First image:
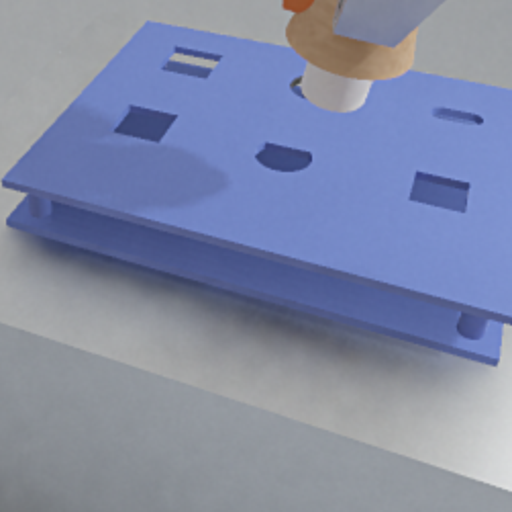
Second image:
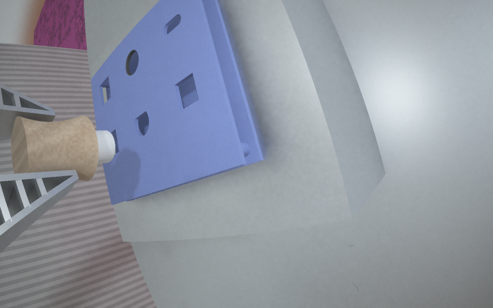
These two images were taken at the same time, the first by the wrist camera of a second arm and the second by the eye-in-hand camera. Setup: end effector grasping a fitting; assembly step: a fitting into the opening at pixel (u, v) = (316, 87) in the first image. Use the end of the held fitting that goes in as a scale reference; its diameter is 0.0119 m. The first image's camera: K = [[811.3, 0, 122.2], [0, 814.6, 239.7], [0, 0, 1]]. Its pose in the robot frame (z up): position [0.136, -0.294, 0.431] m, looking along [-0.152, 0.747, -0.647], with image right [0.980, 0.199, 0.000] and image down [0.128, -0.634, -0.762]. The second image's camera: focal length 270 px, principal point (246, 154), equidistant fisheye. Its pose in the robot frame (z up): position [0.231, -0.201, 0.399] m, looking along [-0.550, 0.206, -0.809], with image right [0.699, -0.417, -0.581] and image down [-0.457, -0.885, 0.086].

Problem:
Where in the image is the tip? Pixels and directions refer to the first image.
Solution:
(331, 93)
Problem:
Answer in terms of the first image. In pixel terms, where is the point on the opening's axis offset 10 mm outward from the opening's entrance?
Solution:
(323, 49)
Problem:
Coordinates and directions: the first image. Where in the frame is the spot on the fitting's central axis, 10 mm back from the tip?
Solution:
(348, 45)
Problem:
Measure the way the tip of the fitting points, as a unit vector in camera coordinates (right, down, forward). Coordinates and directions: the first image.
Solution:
[-0.11, 0.70, 0.70]
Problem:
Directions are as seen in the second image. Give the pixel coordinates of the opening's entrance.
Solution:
(131, 62)
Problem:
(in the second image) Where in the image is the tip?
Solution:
(107, 146)
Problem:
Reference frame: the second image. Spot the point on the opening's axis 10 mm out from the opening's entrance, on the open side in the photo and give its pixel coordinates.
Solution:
(114, 60)
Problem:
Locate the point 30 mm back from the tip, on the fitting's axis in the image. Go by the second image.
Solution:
(30, 153)
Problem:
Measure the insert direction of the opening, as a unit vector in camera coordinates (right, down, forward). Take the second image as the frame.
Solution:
[0.58, -0.09, 0.81]
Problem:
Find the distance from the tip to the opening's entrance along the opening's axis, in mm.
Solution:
23.8 mm
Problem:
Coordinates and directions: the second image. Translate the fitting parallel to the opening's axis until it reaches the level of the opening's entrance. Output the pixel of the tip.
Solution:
(157, 142)
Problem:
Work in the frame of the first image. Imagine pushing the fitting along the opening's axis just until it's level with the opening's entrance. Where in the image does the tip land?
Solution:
(312, 197)
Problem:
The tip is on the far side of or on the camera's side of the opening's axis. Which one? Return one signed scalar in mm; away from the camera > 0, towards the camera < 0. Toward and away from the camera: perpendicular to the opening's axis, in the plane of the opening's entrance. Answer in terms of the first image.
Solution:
-44.6
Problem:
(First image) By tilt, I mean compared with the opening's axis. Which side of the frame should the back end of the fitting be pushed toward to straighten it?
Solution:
Left
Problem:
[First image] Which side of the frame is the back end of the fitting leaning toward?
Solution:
Right
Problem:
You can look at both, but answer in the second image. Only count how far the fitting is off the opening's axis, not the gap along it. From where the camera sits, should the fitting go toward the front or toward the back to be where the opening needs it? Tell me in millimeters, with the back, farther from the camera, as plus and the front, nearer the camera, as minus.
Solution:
+27.3 mm
